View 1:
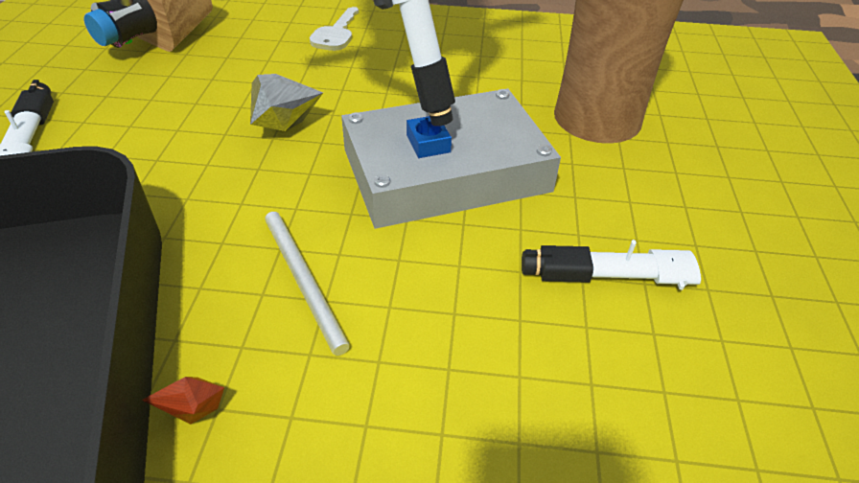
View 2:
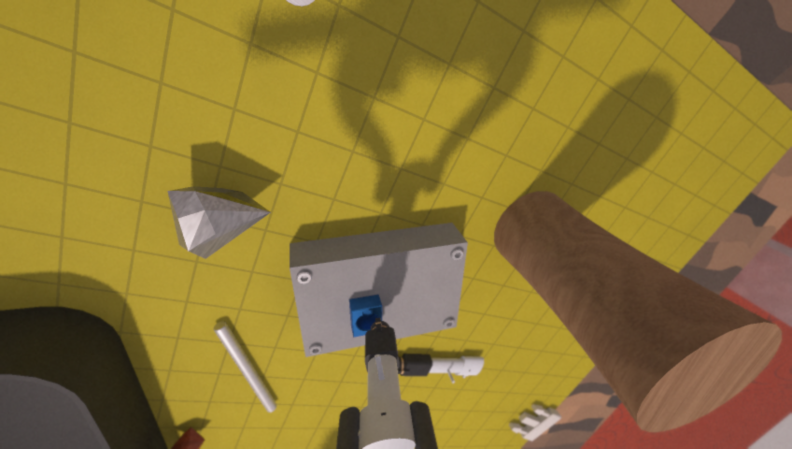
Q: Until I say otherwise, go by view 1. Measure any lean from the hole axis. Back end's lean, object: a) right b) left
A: b

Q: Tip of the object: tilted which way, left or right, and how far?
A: 15° to the right

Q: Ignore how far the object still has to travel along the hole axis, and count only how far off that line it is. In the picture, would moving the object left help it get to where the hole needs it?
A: Yes

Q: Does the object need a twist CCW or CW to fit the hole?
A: It needs a 7° twist CW.

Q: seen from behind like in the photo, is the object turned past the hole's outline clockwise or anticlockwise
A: anticlockwise

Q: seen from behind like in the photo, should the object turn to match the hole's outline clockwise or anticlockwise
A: clockwise

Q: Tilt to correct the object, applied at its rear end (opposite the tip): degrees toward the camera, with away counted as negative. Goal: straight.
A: 13°

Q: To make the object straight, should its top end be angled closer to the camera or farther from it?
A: It should be angled closer to the camera.

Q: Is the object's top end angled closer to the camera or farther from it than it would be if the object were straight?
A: It's angled farther from the camera.
